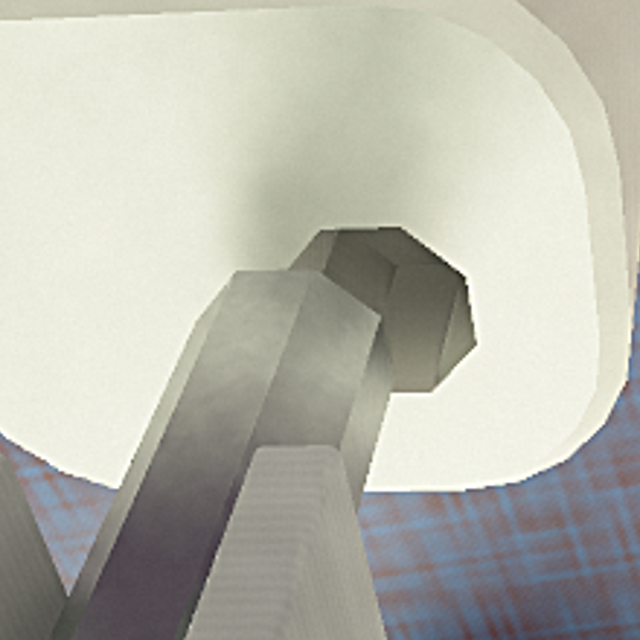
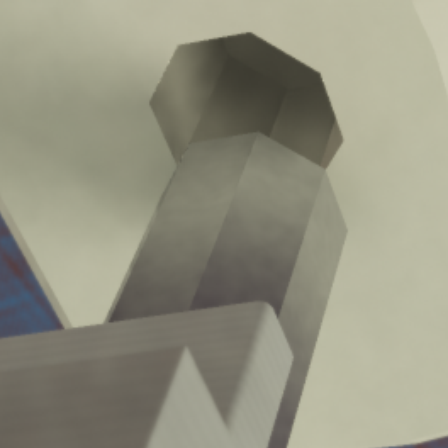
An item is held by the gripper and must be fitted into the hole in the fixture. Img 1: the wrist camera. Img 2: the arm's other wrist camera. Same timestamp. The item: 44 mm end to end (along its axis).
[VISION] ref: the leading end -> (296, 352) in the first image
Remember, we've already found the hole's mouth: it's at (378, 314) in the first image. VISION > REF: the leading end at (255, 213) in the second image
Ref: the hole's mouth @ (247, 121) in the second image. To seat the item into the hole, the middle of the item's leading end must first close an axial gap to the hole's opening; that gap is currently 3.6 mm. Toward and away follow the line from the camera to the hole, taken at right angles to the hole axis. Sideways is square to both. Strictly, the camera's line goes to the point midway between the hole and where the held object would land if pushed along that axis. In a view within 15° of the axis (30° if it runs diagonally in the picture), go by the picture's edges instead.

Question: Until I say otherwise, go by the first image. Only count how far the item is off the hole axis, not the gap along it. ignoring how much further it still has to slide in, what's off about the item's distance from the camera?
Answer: it's too far
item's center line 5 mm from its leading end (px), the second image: (235, 265)
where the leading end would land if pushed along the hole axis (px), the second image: (267, 178)
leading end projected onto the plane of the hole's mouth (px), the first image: (310, 314)

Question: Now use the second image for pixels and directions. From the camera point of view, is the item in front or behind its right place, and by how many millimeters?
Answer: Behind, 2.9 mm
